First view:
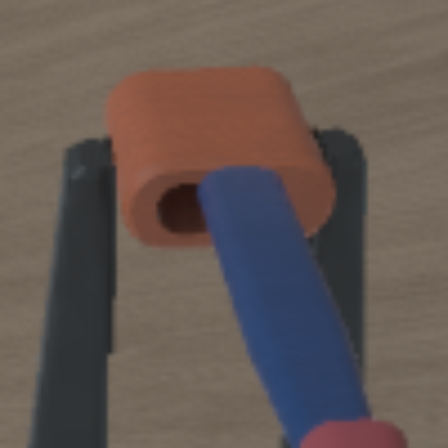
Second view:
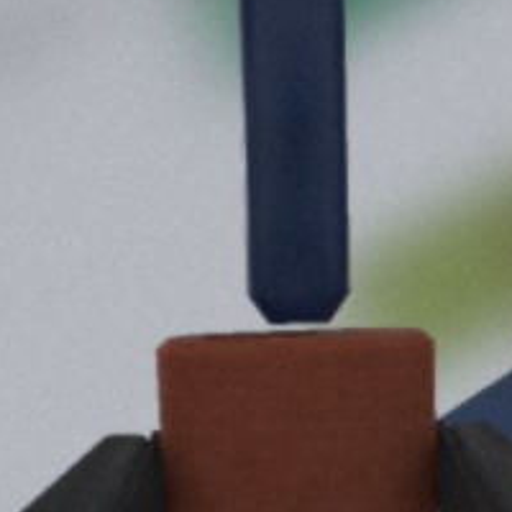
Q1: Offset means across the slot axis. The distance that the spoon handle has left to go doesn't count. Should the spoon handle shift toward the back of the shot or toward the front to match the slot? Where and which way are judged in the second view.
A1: Toward the front
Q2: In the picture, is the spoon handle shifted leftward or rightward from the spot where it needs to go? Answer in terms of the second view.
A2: It's shifted rightward.
